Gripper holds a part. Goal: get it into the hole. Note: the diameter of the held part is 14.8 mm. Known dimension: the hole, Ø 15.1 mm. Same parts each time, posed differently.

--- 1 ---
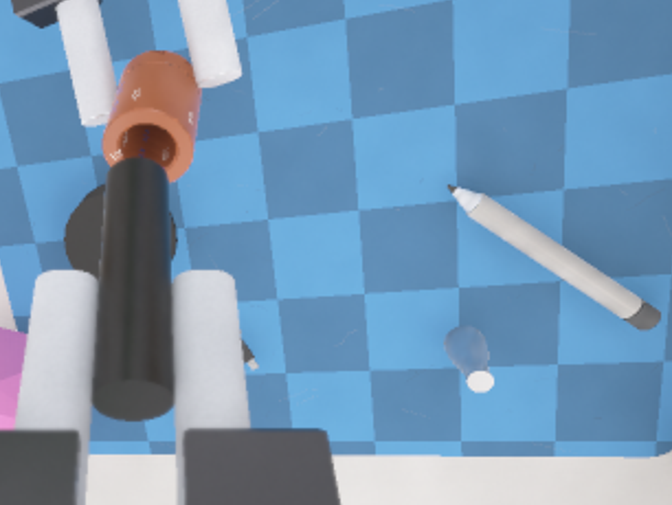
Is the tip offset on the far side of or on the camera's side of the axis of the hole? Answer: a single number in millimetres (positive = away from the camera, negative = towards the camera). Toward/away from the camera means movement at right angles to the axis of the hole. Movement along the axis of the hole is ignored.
-5.9

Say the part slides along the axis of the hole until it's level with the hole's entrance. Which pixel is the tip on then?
[148, 130]

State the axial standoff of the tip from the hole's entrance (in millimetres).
21.2 mm

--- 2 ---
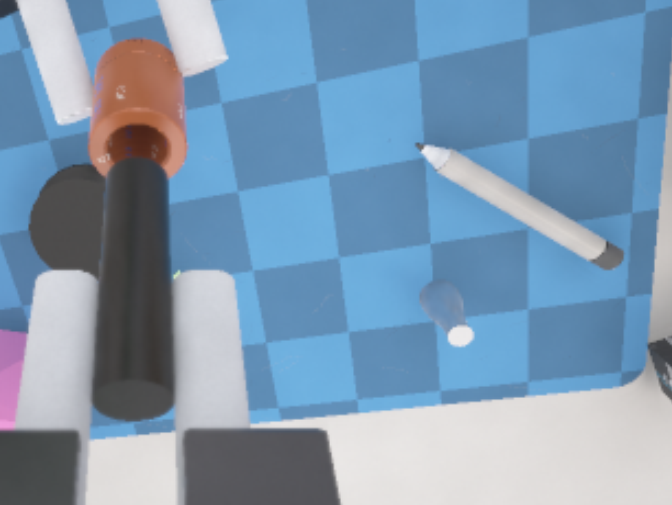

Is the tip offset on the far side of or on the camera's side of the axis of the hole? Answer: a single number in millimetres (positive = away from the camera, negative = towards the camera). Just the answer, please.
0.0

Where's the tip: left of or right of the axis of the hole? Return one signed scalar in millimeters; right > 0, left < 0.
0.0

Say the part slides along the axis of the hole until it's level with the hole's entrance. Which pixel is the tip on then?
[137, 151]

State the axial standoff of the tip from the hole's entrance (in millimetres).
11.3 mm

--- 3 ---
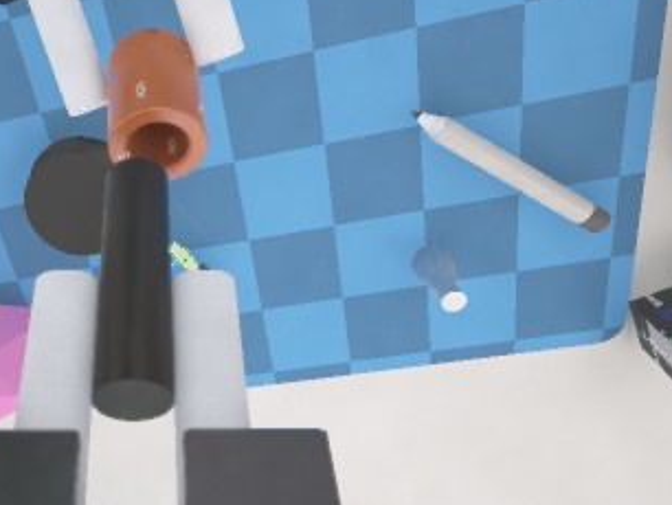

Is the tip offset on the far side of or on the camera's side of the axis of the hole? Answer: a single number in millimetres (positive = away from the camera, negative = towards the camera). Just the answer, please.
0.1

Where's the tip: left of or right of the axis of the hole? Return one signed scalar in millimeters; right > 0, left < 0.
-5.5

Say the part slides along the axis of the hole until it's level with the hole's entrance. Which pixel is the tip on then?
[135, 150]

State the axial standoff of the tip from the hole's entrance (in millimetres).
10.7 mm

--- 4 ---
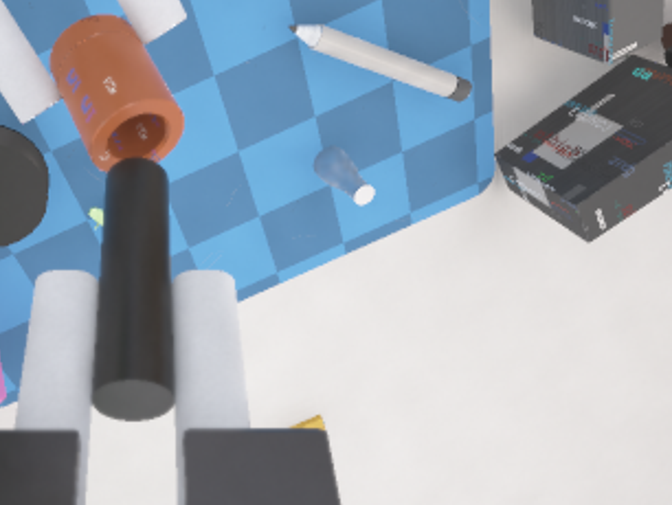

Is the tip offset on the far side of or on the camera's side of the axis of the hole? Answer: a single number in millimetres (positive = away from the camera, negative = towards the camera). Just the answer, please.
1.4

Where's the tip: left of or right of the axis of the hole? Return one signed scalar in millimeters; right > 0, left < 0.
-4.8

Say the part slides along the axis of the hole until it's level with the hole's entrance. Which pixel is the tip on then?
[122, 152]

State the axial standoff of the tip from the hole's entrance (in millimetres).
9.6 mm

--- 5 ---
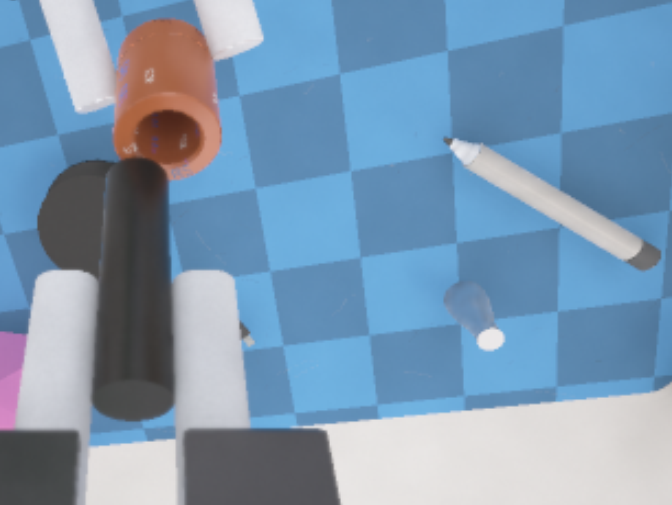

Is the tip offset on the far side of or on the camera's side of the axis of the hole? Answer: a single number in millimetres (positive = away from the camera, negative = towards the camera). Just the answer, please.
10.5

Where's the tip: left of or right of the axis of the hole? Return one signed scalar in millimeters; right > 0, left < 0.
-7.0

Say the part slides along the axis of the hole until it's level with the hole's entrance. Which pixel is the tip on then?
[137, 176]

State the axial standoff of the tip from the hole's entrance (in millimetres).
2.0 mm

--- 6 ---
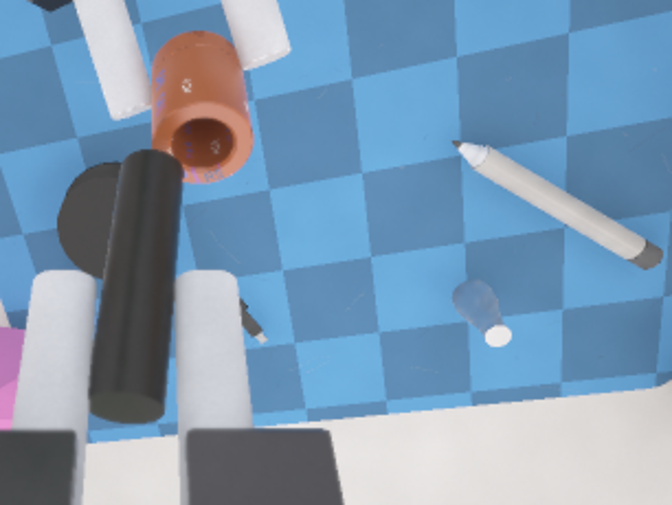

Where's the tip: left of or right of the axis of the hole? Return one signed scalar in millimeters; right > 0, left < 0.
-12.0

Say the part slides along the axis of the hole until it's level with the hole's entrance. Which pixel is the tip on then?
[152, 147]

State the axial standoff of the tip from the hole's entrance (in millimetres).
8.9 mm

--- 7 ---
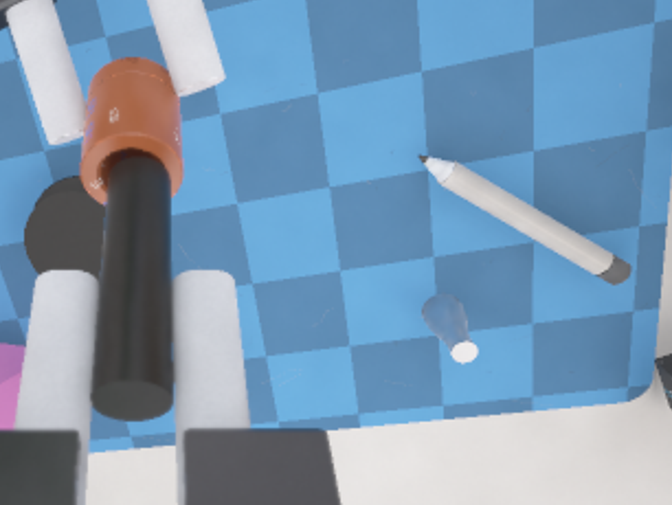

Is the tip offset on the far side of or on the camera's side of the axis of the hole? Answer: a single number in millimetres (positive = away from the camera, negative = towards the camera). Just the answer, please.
0.3

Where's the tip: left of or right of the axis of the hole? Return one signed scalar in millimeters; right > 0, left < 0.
1.8

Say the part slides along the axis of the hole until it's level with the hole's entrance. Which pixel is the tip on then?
[139, 176]

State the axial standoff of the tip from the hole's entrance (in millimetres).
1.6 mm

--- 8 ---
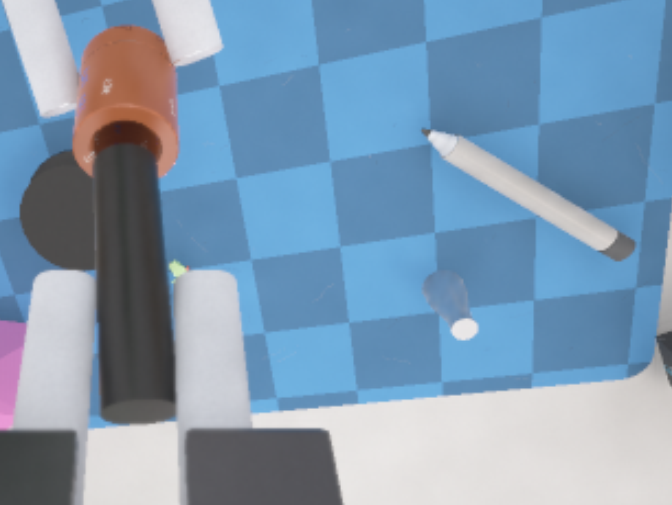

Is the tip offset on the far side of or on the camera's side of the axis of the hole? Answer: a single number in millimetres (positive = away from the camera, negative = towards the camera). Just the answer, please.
2.0

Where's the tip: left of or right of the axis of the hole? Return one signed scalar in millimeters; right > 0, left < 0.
-0.1

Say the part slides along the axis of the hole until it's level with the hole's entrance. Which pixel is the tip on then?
[125, 156]

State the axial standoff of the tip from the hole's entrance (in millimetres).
3.3 mm
